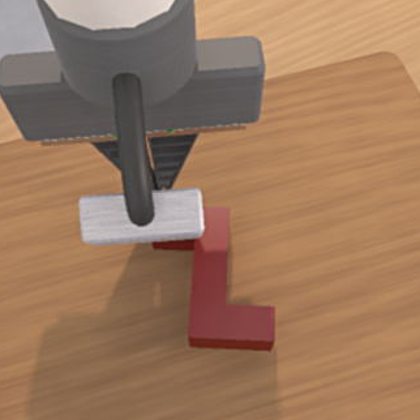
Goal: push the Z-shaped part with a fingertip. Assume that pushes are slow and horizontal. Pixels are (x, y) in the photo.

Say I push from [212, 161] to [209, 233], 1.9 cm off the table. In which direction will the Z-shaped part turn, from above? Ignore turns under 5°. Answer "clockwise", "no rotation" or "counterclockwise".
no rotation
